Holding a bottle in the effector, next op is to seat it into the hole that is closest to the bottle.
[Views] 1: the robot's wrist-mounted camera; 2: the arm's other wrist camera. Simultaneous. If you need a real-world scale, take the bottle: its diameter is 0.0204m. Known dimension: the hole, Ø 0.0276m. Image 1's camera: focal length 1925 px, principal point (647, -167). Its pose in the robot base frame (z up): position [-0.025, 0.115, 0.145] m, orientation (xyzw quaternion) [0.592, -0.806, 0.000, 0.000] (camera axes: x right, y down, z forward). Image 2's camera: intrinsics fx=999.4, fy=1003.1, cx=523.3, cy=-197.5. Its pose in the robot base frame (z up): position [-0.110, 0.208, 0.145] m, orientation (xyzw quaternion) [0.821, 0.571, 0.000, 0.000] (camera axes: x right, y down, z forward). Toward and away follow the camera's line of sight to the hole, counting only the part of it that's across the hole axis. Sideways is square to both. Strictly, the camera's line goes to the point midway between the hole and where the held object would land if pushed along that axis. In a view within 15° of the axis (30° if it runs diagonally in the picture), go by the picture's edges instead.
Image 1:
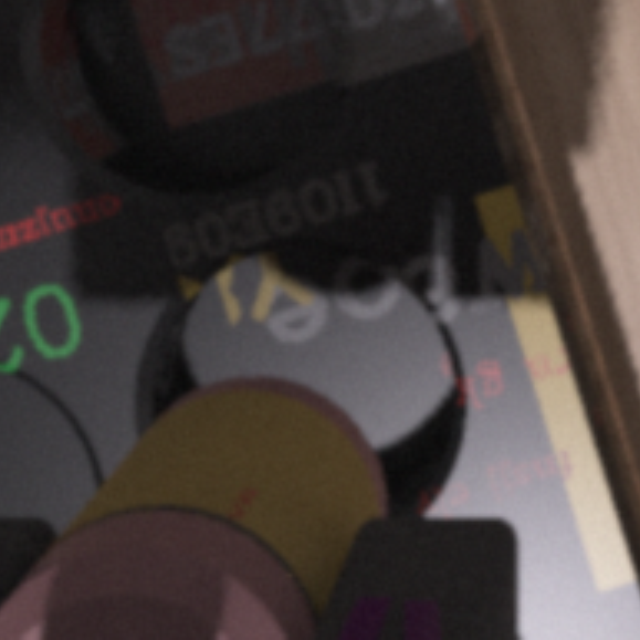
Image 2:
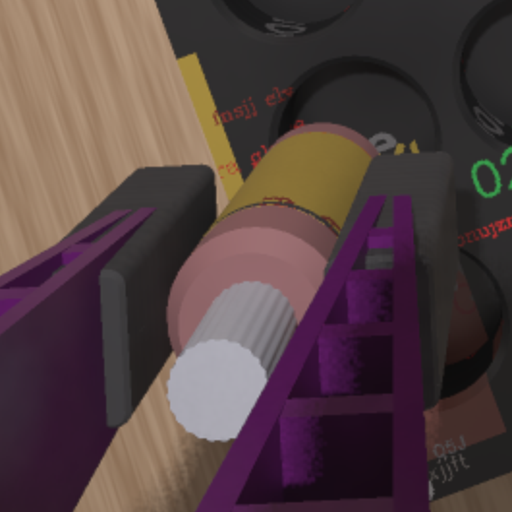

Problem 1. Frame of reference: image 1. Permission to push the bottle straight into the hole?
Yes. It's lined up and straight, so push it straight in.

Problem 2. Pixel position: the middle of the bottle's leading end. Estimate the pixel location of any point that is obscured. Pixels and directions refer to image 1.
(260, 497)

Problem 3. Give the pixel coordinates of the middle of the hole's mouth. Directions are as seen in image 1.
(300, 404)

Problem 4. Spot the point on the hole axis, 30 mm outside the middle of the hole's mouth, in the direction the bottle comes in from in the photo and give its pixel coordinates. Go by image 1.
(228, 523)

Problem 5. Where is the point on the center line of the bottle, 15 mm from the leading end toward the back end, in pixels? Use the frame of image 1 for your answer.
(218, 570)

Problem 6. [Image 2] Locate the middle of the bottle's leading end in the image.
(325, 185)

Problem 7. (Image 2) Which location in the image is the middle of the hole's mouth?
(355, 142)

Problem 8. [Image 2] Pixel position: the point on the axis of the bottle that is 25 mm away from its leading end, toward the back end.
(285, 262)

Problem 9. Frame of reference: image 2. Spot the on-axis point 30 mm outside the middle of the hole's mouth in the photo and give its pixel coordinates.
(320, 213)

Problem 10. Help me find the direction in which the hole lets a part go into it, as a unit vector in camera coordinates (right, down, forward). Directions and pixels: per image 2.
[0.00, 0.00, 1.00]

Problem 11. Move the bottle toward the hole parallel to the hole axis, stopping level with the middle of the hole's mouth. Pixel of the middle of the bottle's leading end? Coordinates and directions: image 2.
(350, 137)

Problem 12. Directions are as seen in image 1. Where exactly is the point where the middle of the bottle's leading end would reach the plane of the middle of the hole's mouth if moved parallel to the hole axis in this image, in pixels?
(309, 414)

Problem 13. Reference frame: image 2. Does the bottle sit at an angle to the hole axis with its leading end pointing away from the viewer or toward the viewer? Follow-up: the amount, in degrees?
0°

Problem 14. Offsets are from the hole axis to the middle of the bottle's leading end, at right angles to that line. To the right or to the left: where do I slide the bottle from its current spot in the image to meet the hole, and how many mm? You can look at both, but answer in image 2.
To the right, 1.1 mm
